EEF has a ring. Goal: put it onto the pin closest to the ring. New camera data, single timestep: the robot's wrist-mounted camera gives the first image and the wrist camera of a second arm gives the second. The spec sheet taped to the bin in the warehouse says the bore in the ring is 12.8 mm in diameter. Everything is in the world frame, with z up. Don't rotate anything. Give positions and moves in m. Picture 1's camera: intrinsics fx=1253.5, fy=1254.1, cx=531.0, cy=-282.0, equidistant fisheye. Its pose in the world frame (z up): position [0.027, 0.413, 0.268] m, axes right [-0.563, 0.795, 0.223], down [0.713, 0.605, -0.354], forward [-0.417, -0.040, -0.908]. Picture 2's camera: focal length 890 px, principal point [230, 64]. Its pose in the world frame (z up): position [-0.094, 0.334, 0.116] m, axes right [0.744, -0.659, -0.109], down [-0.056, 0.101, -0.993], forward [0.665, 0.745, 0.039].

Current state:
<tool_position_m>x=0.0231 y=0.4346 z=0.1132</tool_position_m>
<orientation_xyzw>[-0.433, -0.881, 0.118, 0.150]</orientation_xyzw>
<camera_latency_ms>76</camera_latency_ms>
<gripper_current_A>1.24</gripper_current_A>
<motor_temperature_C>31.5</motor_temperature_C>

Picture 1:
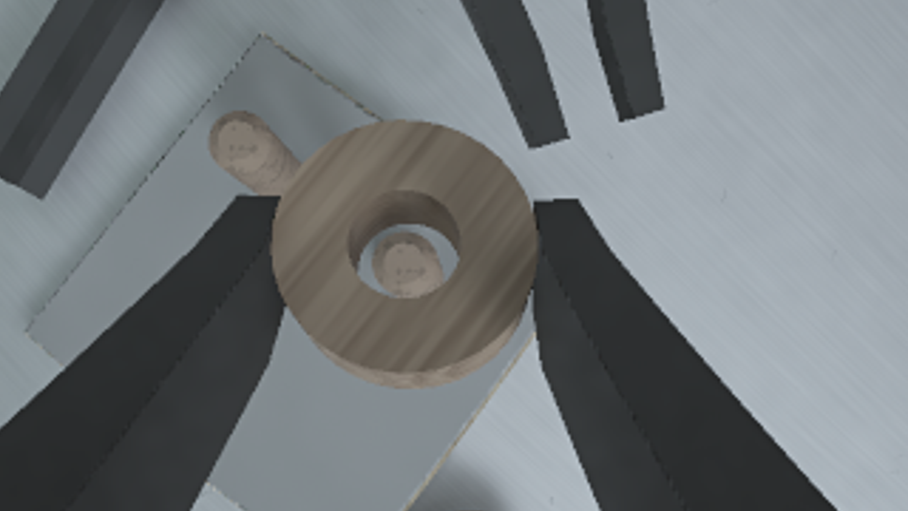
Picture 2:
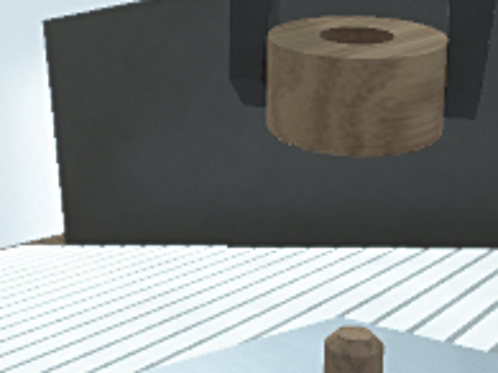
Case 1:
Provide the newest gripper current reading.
1.24 A
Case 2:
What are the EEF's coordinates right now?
x=0.0231 y=0.4346 z=0.1132
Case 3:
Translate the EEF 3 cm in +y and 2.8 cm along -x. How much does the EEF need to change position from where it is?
x=-0.0280 y=0.0300 z=0.0000
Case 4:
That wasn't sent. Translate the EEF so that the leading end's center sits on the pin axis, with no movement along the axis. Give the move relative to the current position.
x=-0.0014 y=-0.0036 z=-0.0008
